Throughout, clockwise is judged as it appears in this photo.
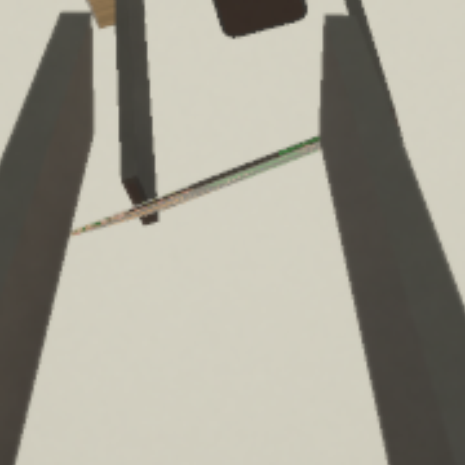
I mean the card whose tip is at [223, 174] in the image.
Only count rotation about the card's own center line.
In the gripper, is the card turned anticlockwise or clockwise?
Anticlockwise
